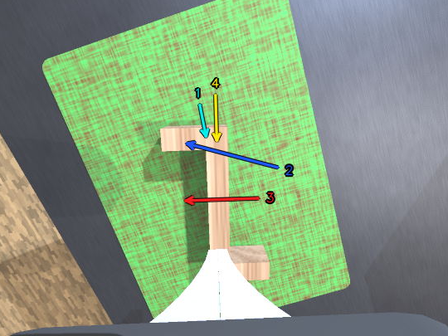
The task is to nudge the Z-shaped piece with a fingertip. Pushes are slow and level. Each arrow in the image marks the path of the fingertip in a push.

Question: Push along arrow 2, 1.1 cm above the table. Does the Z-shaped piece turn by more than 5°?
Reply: Yes
